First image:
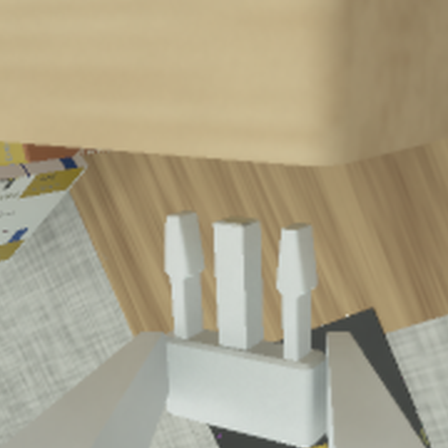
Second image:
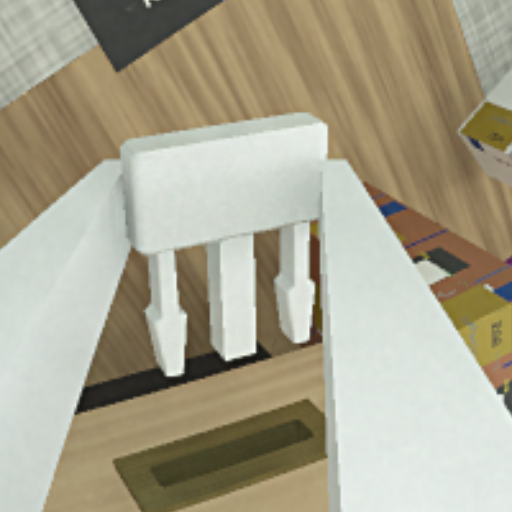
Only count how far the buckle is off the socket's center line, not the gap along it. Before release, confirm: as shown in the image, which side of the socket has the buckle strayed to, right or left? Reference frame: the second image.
Right

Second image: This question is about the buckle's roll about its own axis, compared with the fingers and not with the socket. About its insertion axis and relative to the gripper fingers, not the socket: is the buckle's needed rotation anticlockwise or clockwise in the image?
clockwise

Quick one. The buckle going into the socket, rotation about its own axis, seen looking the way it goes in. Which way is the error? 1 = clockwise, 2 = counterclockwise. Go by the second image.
1

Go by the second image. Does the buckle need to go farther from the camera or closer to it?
Closer to the camera, by 9.3 mm.

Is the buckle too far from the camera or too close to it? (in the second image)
Too far from the camera, by 9.3 mm.

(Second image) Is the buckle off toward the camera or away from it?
away
